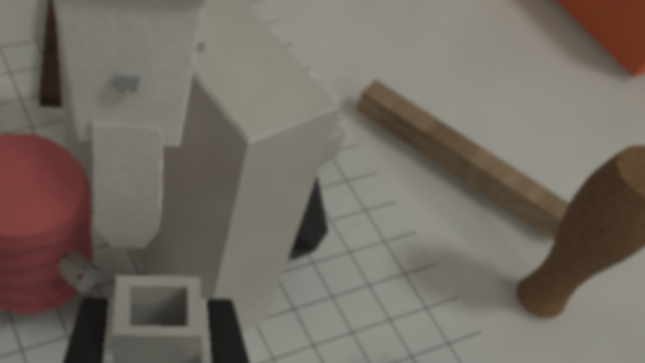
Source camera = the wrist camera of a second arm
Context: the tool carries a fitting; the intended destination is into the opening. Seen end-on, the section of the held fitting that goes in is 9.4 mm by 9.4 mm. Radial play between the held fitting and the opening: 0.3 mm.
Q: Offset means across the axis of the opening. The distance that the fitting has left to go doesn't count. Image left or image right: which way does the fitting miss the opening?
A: Image left
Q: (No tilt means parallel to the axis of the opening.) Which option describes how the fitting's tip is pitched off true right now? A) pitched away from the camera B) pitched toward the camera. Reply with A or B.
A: B
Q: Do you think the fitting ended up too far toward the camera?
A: Yes
